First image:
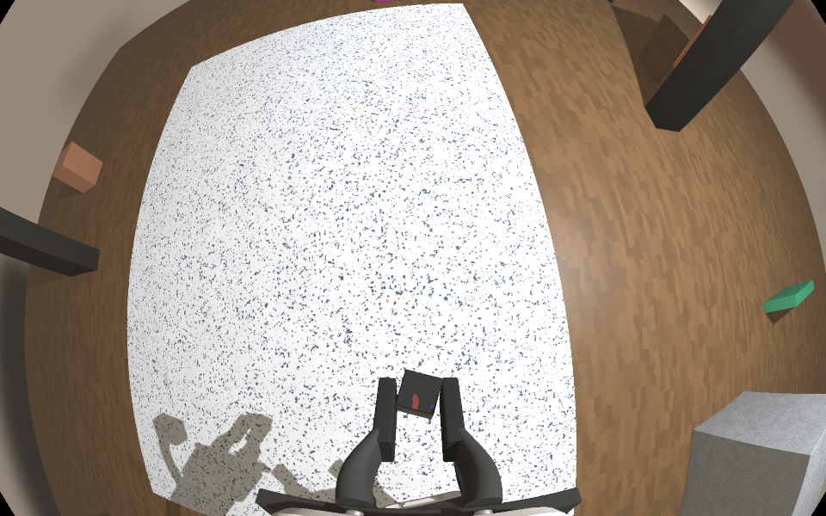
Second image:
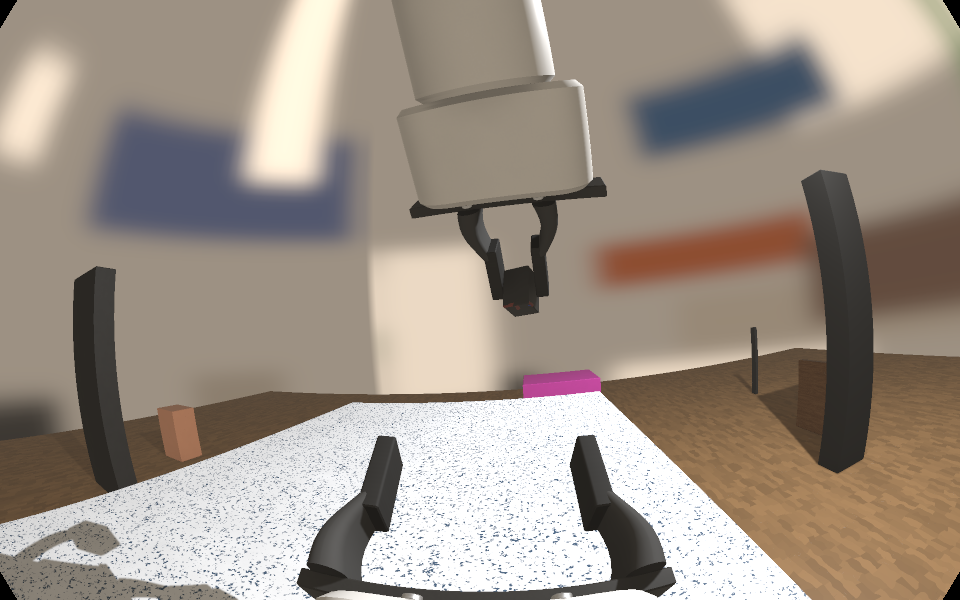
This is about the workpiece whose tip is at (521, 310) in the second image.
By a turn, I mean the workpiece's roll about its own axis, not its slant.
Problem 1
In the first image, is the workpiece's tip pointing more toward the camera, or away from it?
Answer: Away
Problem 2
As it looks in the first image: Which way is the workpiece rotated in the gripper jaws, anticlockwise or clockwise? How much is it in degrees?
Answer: Clockwise, 15°
